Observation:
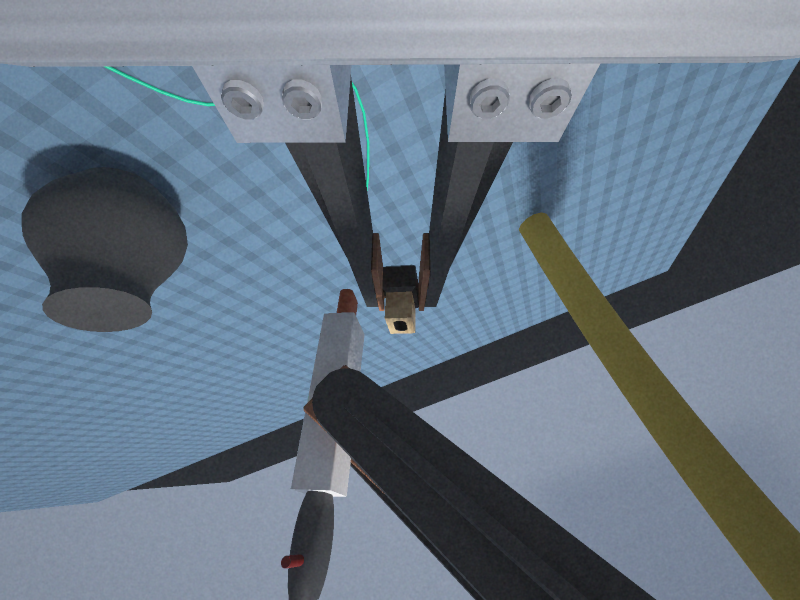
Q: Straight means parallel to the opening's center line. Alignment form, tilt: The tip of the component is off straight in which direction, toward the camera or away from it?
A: The tip is off straight by 6° away from the camera.
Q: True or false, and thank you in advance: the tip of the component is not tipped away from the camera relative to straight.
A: False
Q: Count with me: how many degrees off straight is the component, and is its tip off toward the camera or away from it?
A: 6 degrees, away from the camera.
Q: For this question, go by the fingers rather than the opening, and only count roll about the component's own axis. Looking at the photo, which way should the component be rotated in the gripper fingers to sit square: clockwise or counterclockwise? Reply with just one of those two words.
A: clockwise
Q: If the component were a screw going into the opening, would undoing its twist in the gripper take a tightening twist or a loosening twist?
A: It would take a tightening twist of 16 degrees.
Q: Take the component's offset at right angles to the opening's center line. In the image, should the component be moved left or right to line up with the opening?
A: Right
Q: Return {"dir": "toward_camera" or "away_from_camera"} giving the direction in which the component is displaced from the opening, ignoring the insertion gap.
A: {"dir": "toward_camera"}
